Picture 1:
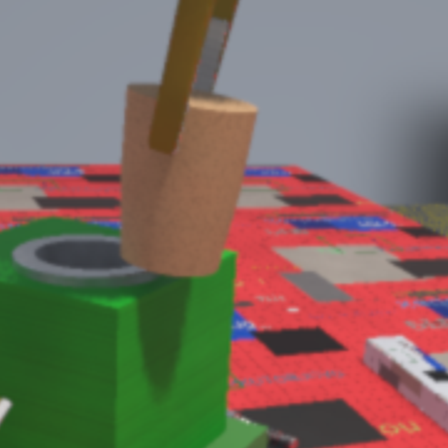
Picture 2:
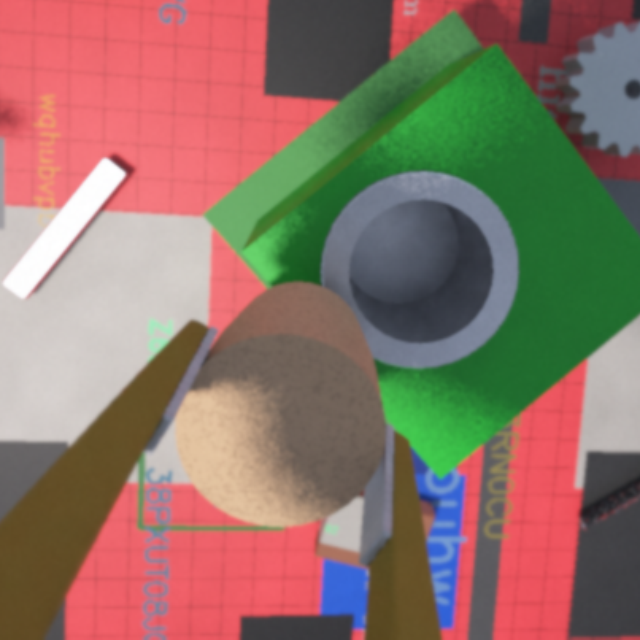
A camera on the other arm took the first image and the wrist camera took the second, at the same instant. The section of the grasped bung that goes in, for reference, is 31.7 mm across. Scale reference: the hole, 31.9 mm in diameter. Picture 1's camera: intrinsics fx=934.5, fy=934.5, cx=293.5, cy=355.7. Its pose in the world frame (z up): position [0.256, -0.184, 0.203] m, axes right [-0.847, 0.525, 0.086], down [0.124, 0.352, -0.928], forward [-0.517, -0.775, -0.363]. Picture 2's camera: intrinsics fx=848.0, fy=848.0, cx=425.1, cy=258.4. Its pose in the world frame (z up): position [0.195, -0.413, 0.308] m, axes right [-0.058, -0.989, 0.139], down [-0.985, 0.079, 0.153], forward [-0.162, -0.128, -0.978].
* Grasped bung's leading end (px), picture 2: (298, 343)
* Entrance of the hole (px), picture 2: (422, 272)
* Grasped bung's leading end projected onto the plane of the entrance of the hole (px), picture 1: (169, 278)
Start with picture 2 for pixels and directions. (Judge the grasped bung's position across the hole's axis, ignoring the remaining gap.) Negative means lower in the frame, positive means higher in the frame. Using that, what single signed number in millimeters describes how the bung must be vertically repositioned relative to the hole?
+13.6 mm
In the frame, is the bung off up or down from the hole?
down
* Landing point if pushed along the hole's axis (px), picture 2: (298, 337)
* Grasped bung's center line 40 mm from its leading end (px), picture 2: (283, 423)
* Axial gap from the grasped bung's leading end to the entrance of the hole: 5.2 mm
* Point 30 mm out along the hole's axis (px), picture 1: (91, 149)
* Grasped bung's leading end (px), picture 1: (169, 259)
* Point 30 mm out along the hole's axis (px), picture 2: (444, 299)
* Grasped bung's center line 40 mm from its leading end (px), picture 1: (191, 111)
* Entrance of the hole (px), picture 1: (91, 254)
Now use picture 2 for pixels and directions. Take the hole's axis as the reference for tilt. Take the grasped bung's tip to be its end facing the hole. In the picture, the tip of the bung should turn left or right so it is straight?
left
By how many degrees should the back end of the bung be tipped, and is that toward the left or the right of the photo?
3.2°, toward the right.
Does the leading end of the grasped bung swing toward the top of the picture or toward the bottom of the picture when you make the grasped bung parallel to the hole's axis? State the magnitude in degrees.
Down, 4.8 degrees
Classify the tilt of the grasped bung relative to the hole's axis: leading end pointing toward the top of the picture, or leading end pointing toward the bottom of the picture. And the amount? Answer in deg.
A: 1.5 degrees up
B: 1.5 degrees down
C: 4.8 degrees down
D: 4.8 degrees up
D
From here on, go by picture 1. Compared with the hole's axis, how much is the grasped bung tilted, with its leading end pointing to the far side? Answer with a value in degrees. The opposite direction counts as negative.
1.4
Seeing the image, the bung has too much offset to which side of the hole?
The right
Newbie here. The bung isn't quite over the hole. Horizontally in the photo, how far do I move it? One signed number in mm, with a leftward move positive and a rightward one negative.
+21.8 mm
